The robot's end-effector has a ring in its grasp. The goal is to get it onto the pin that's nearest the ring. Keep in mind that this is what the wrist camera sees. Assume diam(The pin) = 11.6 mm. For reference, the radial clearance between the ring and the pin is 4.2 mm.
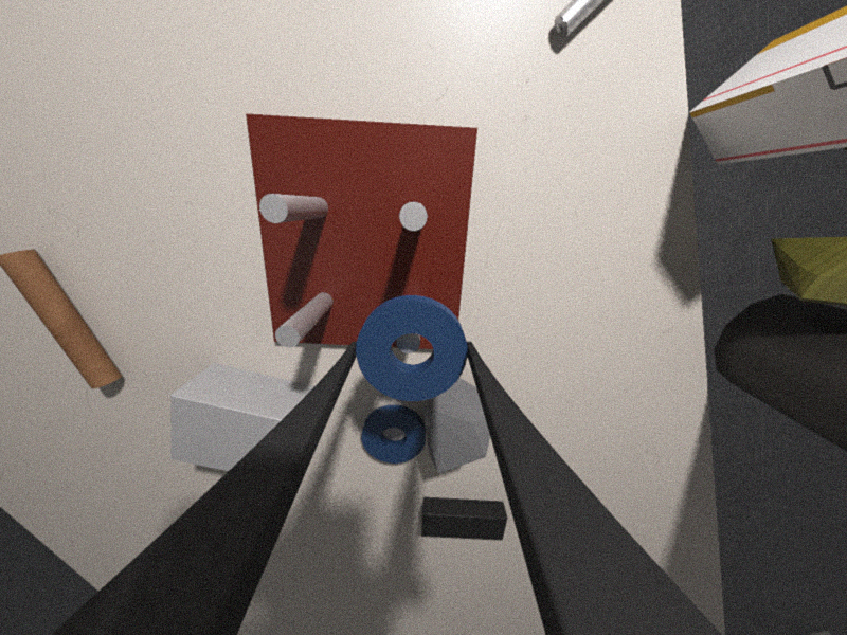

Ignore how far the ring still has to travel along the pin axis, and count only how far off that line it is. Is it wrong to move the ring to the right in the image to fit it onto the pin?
Yes

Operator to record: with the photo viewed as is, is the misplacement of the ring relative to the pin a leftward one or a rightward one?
Rightward

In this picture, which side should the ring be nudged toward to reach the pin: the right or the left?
It should be nudged toward the left.
